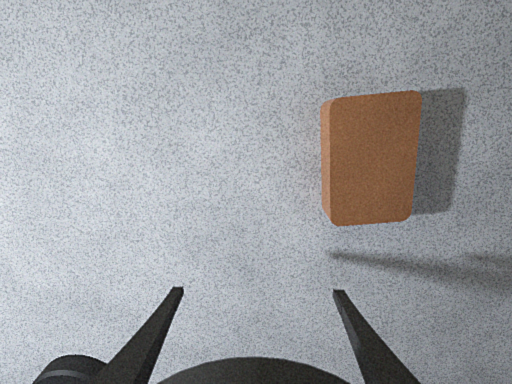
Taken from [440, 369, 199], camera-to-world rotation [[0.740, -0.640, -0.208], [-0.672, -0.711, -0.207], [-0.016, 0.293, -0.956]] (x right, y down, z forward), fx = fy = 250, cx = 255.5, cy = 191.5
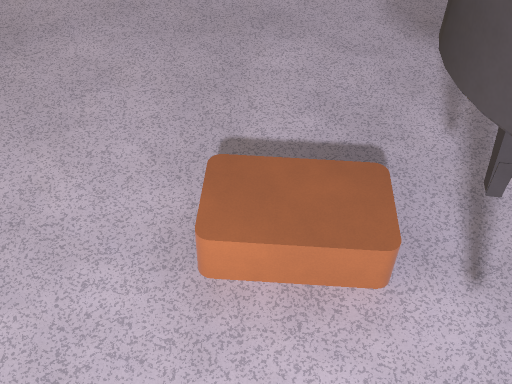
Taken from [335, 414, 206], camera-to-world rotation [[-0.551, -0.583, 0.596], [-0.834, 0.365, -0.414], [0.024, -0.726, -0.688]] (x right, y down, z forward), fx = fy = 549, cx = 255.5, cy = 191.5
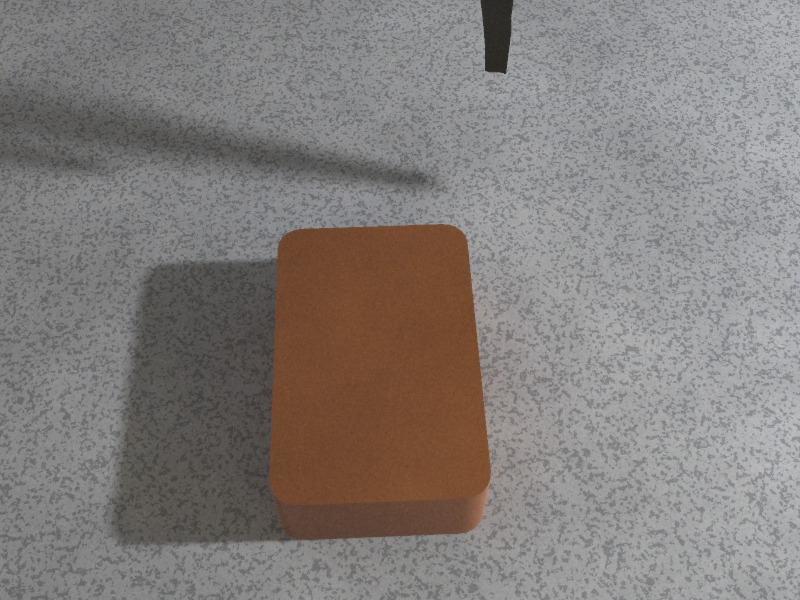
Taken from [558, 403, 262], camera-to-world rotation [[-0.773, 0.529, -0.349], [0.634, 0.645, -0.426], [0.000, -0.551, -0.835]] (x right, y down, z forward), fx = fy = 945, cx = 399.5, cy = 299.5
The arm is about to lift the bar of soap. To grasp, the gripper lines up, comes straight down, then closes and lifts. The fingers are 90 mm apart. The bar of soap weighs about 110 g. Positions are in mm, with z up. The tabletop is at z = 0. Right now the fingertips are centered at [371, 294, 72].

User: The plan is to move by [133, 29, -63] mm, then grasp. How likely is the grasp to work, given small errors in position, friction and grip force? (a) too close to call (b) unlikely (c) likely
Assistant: a
